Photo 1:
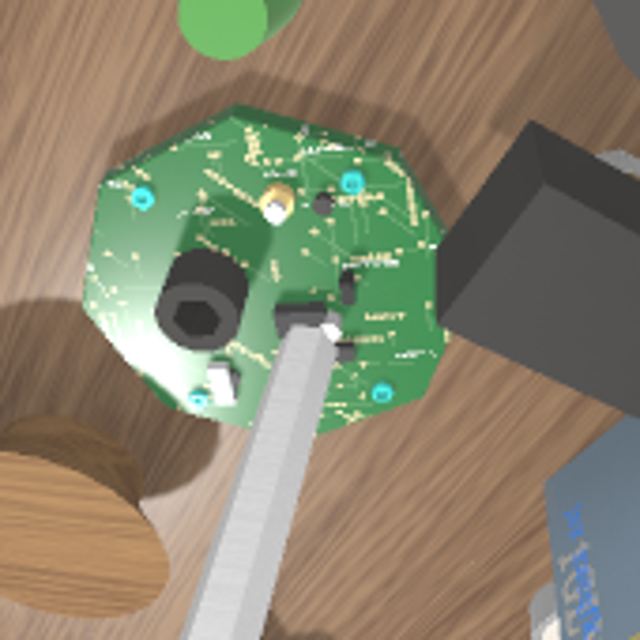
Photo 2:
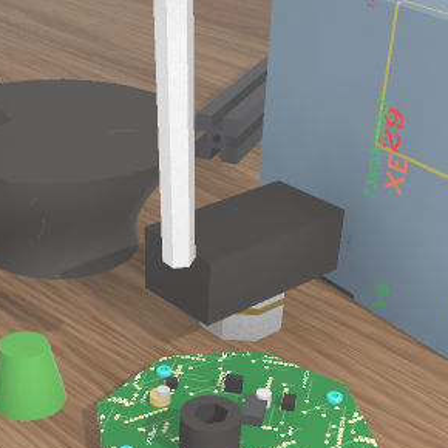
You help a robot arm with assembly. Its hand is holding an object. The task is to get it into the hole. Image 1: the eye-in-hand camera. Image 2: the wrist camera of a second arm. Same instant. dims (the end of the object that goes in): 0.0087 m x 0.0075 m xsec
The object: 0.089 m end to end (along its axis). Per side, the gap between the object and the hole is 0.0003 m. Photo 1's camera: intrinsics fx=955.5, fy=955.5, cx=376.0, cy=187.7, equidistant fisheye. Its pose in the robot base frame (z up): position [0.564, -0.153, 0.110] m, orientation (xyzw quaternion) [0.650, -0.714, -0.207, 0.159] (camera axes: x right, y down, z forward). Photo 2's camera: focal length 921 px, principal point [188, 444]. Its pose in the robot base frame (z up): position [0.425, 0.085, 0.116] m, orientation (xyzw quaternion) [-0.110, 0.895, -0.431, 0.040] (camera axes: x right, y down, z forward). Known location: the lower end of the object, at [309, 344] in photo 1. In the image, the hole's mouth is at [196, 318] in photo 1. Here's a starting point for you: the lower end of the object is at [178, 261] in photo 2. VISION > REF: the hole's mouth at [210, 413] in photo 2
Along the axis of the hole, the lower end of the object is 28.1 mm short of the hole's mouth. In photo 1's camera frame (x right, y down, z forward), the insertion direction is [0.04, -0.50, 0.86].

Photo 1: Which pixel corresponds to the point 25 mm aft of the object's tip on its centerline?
[272, 466]
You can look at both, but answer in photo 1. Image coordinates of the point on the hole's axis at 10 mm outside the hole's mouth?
[186, 353]
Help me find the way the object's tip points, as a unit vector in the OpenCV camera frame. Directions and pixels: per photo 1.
[0.14, -0.49, 0.86]
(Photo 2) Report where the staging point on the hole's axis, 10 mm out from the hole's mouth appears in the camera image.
[212, 381]
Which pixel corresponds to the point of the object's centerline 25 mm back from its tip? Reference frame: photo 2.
[177, 173]
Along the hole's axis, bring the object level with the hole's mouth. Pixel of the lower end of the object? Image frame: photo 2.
[177, 350]
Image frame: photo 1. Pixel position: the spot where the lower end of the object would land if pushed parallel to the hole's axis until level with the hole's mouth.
[325, 240]
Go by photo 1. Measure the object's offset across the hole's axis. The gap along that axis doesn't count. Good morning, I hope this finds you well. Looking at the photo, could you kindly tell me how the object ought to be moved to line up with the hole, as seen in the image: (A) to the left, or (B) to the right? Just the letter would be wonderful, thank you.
A
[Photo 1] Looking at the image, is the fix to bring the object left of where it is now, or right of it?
The fix is to bring it left.
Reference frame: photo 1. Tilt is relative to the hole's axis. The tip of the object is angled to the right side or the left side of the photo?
It is angled to the right side.
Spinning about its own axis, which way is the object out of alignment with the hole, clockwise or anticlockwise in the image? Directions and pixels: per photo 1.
It's out clockwise.
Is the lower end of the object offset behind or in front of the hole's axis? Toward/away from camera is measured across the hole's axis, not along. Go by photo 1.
In front
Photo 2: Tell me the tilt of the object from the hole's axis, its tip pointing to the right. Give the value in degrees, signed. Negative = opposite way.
1.9
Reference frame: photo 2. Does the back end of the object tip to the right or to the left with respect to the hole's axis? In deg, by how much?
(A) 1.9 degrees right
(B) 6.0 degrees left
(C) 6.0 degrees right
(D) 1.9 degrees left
D
